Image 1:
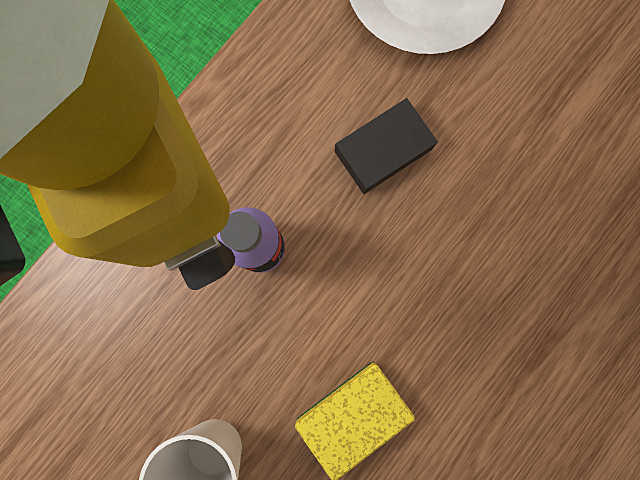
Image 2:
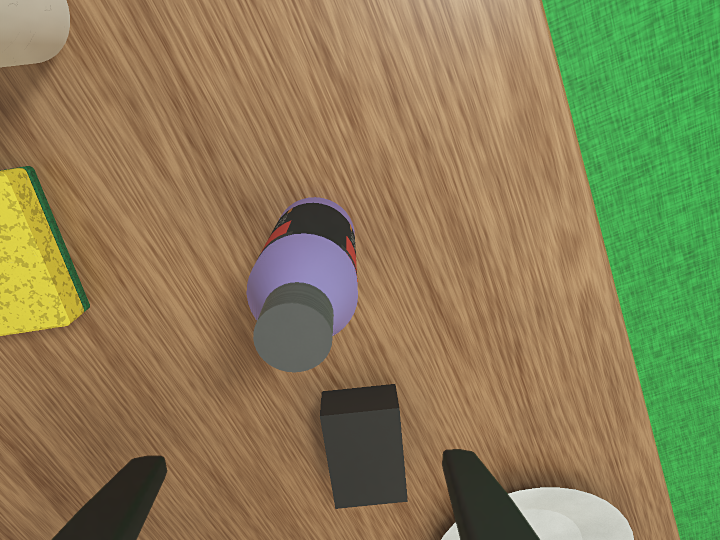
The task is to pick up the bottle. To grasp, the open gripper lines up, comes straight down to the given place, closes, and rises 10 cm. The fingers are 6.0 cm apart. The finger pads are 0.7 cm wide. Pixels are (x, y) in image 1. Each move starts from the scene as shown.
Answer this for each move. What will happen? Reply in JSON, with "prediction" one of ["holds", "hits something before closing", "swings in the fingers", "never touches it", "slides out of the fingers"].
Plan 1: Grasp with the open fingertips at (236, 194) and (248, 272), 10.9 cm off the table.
{"prediction": "holds"}
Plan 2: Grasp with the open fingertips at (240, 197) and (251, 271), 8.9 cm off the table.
{"prediction": "holds"}
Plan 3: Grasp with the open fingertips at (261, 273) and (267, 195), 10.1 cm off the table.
{"prediction": "slides out of the fingers"}
